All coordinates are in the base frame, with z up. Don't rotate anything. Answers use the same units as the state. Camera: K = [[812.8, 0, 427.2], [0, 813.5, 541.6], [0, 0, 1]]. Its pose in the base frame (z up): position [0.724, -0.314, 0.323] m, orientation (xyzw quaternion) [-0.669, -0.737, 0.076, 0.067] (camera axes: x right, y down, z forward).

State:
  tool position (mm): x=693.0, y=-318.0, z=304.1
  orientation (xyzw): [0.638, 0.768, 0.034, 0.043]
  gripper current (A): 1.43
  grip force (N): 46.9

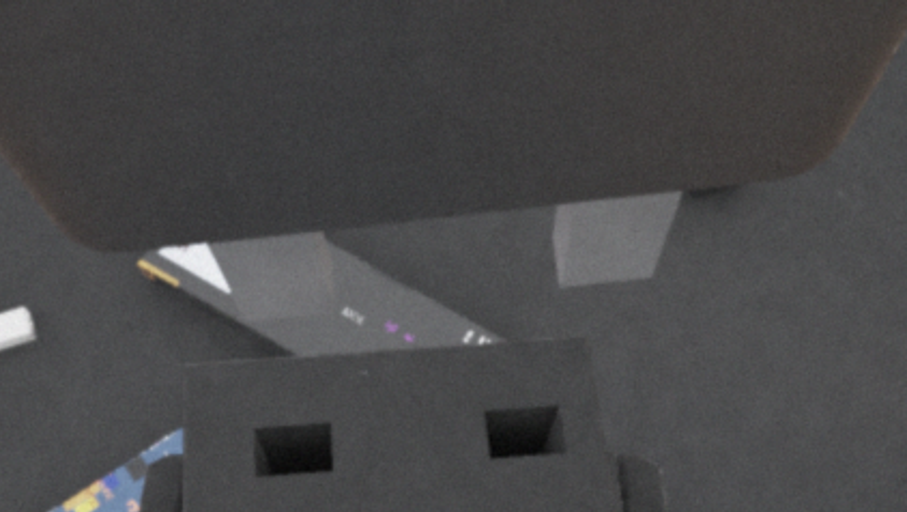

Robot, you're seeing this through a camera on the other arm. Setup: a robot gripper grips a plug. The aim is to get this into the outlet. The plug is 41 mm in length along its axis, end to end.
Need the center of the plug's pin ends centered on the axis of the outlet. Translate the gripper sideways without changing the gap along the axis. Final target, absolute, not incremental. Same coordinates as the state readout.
x=695.9, y=-320.4, z=304.4

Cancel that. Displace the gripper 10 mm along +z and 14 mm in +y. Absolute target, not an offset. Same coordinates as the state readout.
x=693.0, y=-304.0, z=314.1
